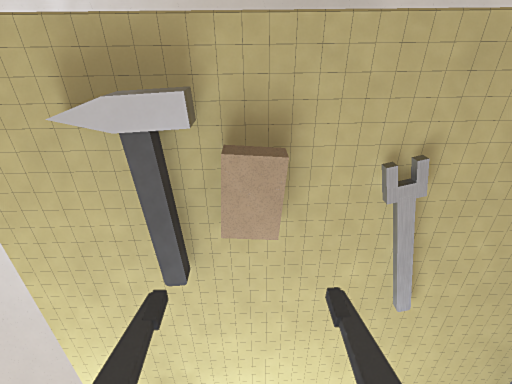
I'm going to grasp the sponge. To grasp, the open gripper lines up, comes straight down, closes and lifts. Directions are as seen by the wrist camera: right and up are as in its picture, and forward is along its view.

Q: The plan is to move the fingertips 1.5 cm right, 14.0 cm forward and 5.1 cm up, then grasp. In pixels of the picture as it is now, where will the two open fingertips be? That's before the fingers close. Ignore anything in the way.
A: (227, 190) and (304, 190)

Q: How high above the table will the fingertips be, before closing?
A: 1.1 cm

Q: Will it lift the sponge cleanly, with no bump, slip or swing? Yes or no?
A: No

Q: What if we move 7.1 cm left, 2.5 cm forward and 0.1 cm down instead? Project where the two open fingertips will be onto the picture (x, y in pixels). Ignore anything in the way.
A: (60, 279) and (194, 277)

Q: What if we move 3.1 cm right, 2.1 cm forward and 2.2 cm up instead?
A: (235, 242) and (370, 241)

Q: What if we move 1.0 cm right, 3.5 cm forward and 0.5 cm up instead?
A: (202, 265) and (327, 264)

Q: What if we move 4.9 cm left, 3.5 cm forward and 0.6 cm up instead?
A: (106, 263) and (232, 262)

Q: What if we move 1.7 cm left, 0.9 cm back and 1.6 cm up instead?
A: (123, 268) and (293, 266)

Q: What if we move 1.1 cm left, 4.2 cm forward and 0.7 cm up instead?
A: (171, 259) and (291, 258)

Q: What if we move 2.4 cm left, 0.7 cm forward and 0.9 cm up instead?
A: (126, 271) and (276, 270)

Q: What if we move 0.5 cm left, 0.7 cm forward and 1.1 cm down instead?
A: (162, 311) and (312, 309)
